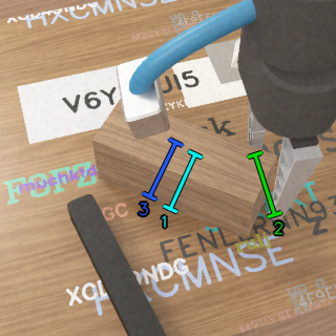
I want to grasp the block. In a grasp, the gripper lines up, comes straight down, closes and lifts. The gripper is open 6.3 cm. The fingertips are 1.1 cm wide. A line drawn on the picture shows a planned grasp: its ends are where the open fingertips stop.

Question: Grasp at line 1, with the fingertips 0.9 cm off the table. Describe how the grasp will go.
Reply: It's held firmly, and lifts cleanly.
